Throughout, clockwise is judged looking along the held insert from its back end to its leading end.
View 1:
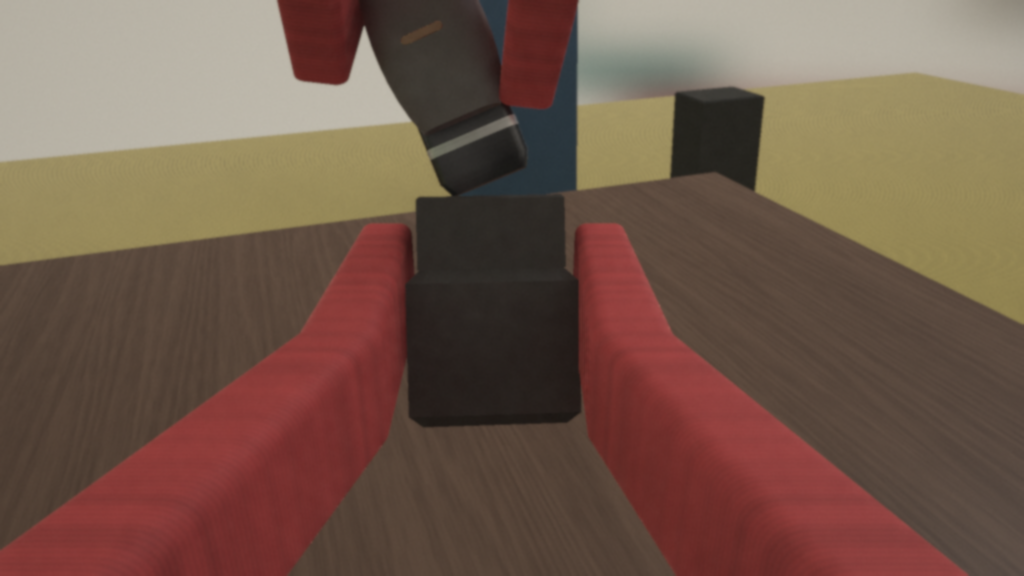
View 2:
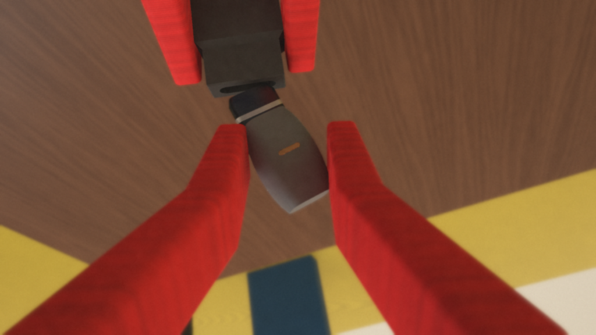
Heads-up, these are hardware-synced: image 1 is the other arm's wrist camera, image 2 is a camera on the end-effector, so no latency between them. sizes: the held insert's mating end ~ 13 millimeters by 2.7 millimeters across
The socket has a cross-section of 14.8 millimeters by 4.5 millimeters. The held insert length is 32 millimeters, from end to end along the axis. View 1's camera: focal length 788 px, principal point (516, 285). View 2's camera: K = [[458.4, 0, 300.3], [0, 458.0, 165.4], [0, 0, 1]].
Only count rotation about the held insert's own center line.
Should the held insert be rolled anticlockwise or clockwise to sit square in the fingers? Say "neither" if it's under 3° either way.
anticlockwise
